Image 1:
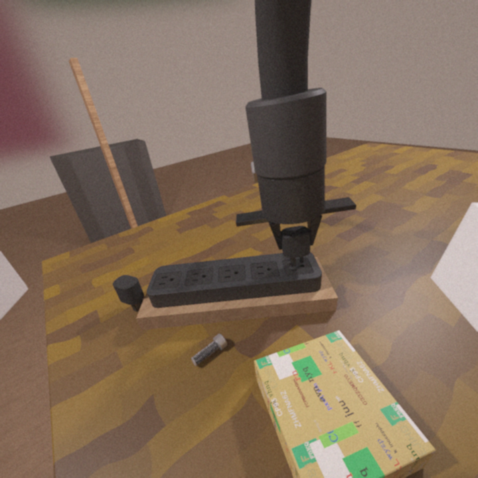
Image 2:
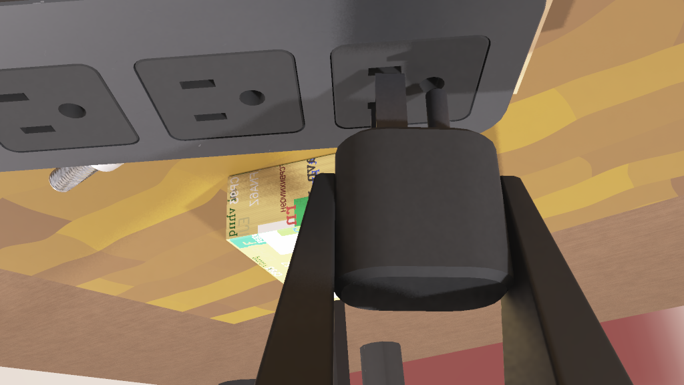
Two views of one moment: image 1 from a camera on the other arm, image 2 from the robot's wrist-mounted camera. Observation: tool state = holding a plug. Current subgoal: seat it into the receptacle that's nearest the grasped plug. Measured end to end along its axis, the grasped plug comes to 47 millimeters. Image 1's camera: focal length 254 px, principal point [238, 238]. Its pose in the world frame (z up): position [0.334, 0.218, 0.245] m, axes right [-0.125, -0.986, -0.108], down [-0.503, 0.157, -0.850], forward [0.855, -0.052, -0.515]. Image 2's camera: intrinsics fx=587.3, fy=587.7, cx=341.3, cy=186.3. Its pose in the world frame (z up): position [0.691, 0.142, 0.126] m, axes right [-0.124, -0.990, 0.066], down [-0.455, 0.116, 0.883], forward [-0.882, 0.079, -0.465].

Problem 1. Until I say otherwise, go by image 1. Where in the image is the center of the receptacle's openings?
[297, 266]
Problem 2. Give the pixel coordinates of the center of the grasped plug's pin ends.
[297, 262]
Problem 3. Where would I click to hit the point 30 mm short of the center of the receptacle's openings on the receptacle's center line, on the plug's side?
[297, 246]
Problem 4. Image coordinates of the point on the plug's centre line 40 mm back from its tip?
[295, 235]
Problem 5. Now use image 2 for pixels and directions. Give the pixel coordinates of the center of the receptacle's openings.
[406, 86]
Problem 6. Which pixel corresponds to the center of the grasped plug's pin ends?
[409, 92]
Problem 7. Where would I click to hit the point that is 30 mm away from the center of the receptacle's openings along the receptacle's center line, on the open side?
[423, 203]
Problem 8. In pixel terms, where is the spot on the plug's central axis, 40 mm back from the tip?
[420, 261]
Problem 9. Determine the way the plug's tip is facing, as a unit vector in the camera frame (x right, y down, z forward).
[0.00, -0.88, 0.47]
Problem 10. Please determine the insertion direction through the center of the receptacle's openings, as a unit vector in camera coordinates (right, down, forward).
[-0.07, -0.88, 0.46]
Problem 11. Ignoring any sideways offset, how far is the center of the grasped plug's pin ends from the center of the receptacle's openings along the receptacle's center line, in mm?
3.6 mm
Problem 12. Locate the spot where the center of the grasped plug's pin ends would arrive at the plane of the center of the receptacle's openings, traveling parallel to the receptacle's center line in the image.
[407, 79]
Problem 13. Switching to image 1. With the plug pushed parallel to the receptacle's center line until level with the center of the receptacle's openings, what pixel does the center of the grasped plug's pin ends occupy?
[297, 265]
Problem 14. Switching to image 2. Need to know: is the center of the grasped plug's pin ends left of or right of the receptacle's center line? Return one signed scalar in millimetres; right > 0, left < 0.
+0.6
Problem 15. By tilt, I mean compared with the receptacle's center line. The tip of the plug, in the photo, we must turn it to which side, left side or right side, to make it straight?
left
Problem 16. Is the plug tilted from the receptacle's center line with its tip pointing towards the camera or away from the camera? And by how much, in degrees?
away, 0.8°
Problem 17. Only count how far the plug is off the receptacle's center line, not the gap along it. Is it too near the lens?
Yes
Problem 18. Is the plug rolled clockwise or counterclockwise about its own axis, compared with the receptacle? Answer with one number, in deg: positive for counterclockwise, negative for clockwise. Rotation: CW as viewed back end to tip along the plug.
-3.2
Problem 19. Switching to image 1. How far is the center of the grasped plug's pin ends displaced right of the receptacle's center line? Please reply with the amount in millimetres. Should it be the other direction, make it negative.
-0.4
